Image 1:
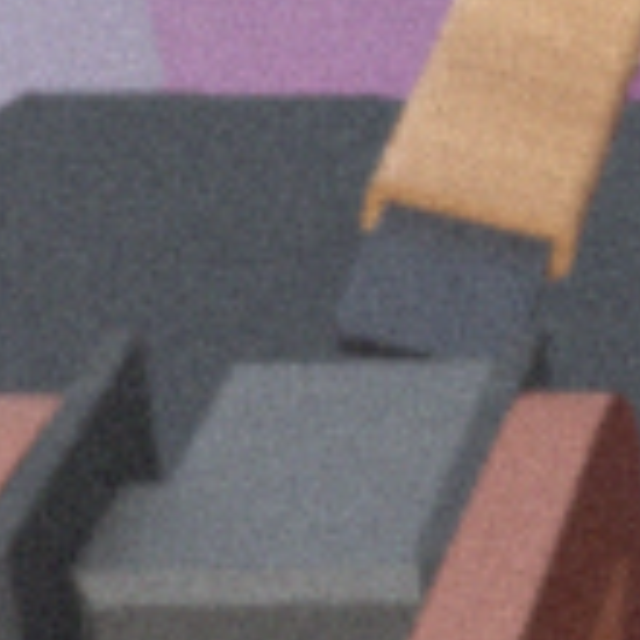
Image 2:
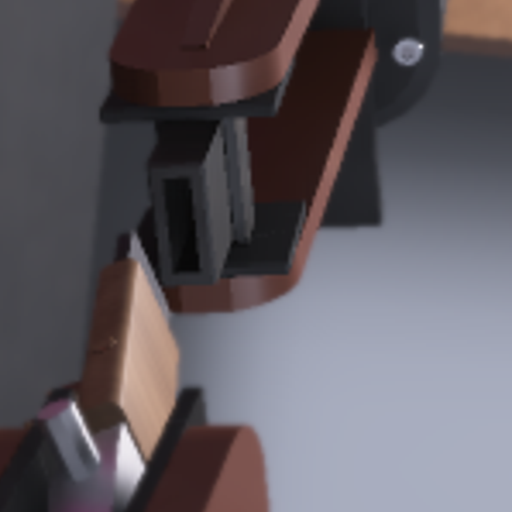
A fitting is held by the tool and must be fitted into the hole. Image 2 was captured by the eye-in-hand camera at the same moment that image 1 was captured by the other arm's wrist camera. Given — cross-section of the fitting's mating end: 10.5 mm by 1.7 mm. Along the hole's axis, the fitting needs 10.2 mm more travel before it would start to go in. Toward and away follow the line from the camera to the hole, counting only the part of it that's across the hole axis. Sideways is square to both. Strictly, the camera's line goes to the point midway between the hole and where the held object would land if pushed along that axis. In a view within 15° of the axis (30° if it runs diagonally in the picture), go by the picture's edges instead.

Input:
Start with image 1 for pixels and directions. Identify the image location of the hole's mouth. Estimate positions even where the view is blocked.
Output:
(385, 412)

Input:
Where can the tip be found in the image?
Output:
(417, 360)

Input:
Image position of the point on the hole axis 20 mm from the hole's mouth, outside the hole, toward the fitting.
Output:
(461, 240)

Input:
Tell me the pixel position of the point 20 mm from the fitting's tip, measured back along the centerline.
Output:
(494, 164)

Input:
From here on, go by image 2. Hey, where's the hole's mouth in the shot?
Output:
(181, 226)

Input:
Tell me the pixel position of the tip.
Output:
(144, 269)

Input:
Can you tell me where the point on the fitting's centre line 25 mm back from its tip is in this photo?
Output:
(134, 360)

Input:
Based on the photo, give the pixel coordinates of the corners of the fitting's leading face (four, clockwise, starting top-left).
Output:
(122, 236), (135, 232), (166, 301), (153, 305)

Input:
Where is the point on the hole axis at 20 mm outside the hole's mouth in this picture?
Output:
(152, 299)

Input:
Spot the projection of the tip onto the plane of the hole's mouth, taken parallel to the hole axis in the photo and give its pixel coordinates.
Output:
(159, 232)

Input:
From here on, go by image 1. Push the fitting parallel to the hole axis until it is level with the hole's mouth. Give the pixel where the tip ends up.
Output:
(376, 454)

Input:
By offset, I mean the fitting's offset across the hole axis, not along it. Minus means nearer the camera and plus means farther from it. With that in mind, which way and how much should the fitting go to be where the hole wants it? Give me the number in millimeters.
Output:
-2.6 mm

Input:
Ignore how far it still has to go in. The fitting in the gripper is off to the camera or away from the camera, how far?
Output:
Away from the camera, 2.6 mm.

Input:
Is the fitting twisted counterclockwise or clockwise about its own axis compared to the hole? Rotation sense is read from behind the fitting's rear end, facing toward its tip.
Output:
Counterclockwise

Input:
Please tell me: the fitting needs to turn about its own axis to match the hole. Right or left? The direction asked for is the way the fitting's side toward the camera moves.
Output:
Left

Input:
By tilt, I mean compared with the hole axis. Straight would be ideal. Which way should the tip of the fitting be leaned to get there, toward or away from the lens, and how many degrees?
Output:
Toward the lens, 8°

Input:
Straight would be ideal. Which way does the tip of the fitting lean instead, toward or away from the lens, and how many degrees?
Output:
Away from the lens, 8°
